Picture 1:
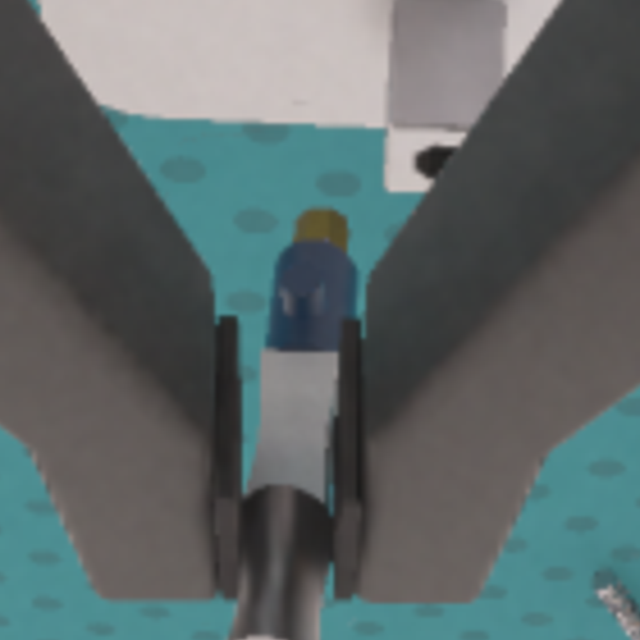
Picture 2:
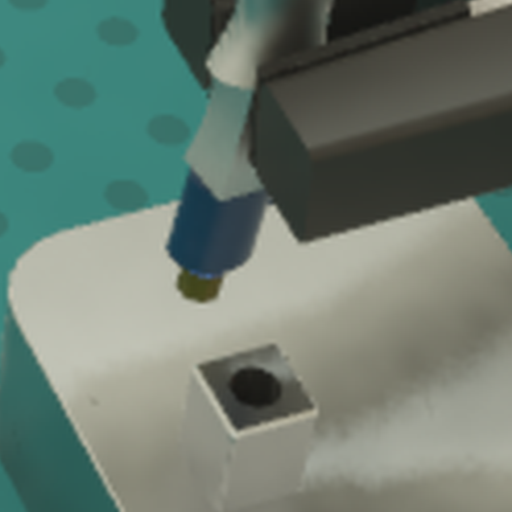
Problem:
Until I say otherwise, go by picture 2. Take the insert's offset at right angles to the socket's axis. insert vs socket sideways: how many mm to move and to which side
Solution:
7.1 mm, right
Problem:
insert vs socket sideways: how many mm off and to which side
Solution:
7.1 mm, left
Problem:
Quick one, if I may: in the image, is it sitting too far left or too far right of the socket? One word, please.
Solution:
left
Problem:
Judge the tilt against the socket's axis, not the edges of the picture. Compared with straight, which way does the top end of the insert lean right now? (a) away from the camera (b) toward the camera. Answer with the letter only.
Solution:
a
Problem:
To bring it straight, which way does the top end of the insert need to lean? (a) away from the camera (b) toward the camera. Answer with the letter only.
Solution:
b
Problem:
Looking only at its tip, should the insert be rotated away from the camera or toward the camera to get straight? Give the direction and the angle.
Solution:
Away from the camera, 6°
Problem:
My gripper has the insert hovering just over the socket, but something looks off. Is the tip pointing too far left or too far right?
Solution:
Too far left.
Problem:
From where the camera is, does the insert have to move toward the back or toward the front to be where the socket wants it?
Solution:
front
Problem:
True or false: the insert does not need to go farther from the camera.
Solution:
True
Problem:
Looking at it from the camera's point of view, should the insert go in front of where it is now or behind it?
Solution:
front
